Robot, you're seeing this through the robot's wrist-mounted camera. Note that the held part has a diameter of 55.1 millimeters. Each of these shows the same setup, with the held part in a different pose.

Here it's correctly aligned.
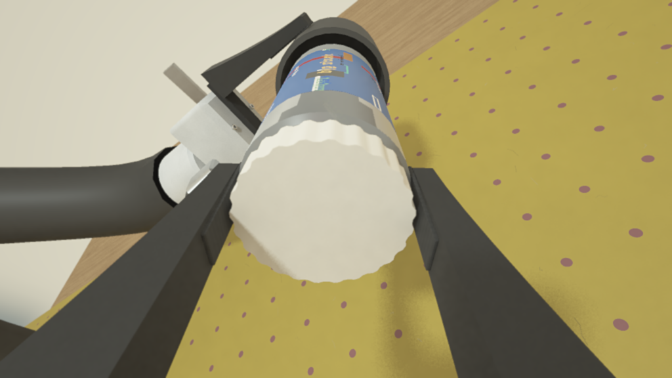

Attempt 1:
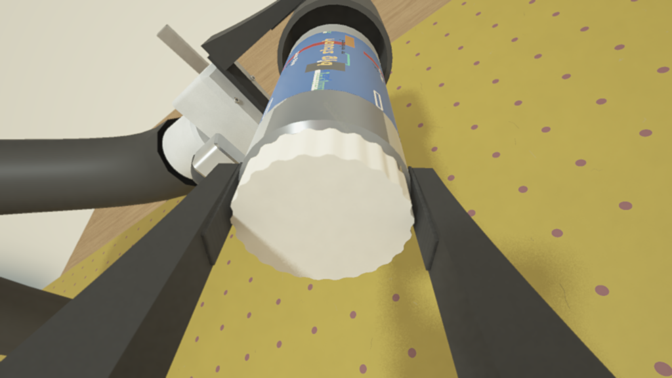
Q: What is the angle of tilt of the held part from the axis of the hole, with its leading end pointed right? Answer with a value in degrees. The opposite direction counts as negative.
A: 0

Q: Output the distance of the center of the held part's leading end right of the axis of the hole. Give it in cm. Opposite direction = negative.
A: -0.02

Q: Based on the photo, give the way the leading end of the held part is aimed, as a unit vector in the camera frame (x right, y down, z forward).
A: [0.02, -0.65, 0.76]

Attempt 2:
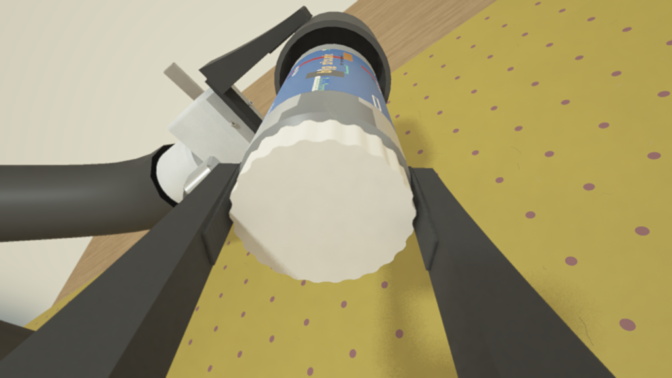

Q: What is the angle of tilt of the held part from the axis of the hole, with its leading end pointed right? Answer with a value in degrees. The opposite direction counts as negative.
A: 0

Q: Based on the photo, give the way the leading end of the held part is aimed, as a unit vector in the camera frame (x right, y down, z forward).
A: [0.01, -0.57, 0.82]

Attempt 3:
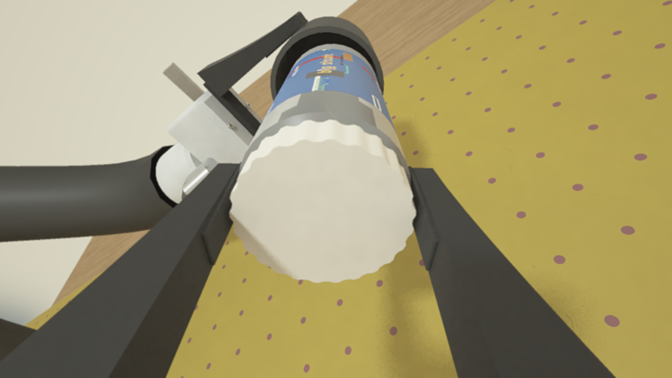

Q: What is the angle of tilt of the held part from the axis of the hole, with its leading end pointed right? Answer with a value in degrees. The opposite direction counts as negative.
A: 0

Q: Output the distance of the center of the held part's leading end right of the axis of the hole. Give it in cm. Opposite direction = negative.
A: 0.35

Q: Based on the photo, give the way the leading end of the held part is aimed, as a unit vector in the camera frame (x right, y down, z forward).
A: [0.01, -0.57, 0.82]

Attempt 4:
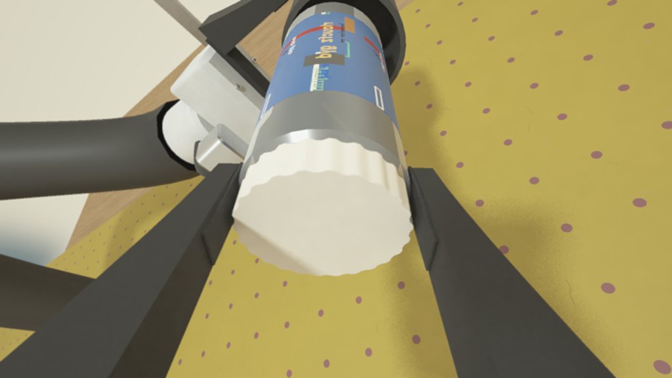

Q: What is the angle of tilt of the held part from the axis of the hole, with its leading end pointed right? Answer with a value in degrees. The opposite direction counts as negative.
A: 0

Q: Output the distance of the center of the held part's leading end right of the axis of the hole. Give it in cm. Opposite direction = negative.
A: -0.60

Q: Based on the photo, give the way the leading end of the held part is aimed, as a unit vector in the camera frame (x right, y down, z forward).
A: [0.02, -0.73, 0.68]

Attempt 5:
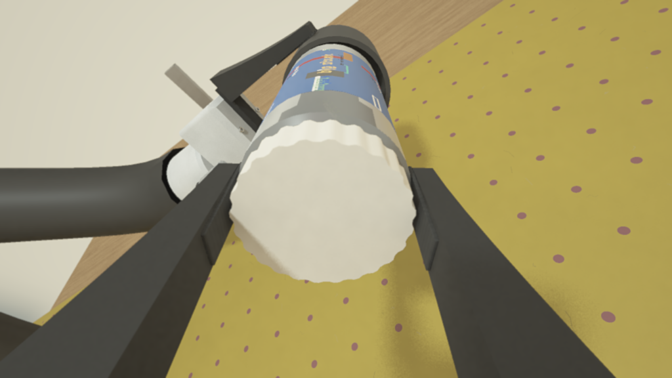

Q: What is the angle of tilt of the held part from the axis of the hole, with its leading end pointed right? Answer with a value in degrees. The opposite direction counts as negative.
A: 0

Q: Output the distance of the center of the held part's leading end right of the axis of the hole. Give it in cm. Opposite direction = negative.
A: -0.24

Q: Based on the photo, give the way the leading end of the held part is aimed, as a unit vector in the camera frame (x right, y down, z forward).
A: [0.01, -0.57, 0.82]

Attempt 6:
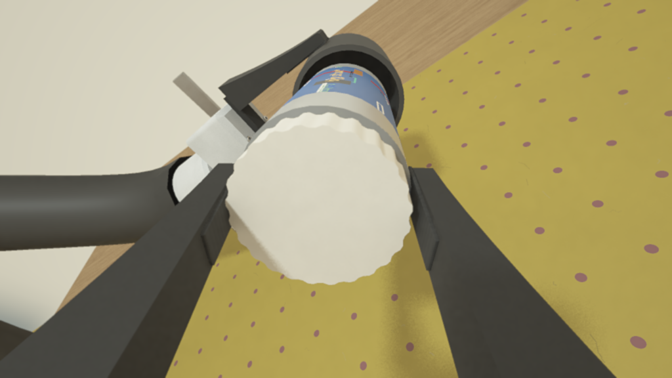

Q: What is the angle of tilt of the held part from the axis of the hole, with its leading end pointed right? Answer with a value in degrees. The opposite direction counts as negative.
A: 3

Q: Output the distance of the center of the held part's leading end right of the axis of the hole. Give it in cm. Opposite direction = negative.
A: -0.21

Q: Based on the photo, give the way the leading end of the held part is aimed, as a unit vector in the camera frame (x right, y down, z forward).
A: [0.09, -0.47, 0.88]

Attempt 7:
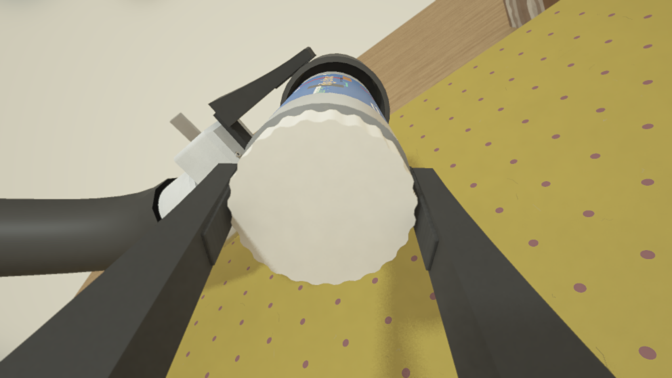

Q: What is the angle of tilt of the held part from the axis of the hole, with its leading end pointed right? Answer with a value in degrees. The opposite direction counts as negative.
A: 0

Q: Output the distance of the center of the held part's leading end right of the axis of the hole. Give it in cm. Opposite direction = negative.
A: -0.15

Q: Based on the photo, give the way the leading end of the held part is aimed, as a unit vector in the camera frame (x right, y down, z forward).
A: [0.01, -0.43, 0.90]
